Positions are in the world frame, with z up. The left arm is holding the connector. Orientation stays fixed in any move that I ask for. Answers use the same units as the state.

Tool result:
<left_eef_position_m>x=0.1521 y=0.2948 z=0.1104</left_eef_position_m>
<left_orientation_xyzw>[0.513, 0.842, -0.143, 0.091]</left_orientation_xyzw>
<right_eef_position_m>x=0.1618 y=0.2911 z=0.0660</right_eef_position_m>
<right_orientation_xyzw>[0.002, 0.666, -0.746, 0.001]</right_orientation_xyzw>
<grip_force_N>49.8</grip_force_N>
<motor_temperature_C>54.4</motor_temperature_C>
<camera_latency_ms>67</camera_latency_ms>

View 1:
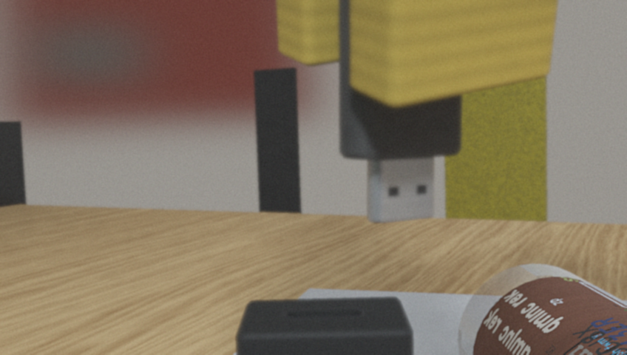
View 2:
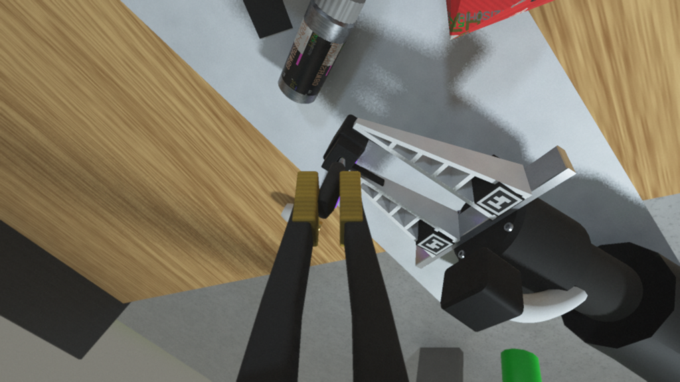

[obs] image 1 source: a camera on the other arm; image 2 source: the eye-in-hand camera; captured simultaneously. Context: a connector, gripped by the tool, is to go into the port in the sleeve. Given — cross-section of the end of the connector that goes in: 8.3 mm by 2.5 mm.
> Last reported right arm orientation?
[0.002, 0.666, -0.746, 0.001]
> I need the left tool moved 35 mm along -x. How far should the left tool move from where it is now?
x=-0.0350 y=0.0000 z=0.0000
